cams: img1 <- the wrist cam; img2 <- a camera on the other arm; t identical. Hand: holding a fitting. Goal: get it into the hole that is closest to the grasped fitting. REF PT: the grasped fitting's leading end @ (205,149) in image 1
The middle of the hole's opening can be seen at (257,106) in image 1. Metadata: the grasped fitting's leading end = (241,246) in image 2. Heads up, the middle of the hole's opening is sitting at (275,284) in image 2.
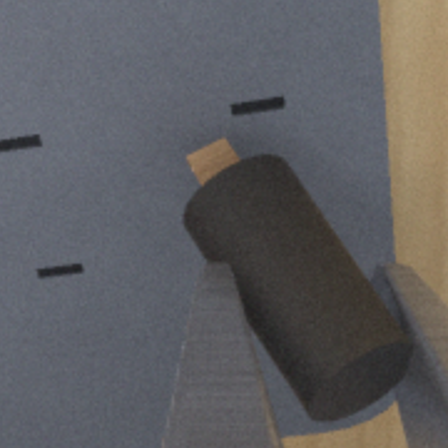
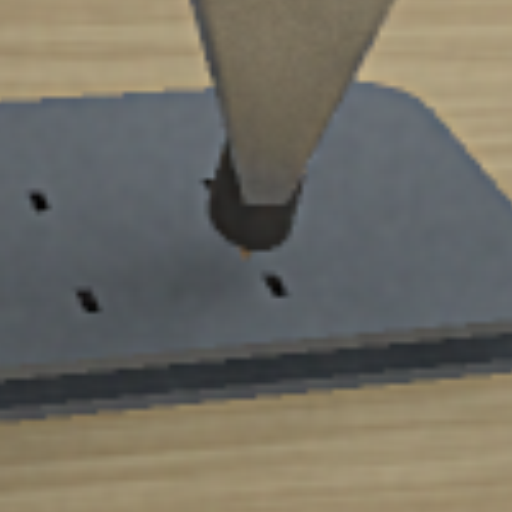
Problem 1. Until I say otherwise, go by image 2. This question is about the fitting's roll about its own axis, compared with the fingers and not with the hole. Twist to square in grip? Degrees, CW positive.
+16°
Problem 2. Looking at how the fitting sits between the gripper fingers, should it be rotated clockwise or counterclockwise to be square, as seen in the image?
Clockwise
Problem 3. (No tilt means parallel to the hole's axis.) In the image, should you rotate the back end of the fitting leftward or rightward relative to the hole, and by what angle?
Leftward, 6°
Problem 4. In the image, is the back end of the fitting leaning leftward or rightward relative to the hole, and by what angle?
Rightward, 6°
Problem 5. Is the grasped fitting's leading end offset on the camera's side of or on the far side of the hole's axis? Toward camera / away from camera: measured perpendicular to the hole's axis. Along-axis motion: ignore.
Far side
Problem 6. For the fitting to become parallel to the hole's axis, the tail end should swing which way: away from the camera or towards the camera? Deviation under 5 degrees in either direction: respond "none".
Away
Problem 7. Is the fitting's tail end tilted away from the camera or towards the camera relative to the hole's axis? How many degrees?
19 degrees towards
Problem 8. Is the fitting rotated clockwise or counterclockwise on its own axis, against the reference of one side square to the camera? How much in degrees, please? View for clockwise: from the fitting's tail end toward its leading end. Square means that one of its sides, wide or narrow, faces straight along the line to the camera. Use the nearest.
Unclear from this view: probably between 14 degrees clockwise and 51 degrees counterclockwise. A closer look or another angle would help.
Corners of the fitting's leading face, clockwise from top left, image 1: (185,156), (224,136), (225,143), (187,162)
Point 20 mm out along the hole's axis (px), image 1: (301,260)
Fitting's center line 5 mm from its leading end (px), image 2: (247,222)
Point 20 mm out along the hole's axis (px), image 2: (292,158)
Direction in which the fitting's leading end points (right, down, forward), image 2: [-0.09, 0.47, 0.88]
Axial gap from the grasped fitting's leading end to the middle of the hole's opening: 2.6 mm
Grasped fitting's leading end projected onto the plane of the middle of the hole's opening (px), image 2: (239,261)
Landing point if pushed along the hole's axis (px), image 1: (201,131)
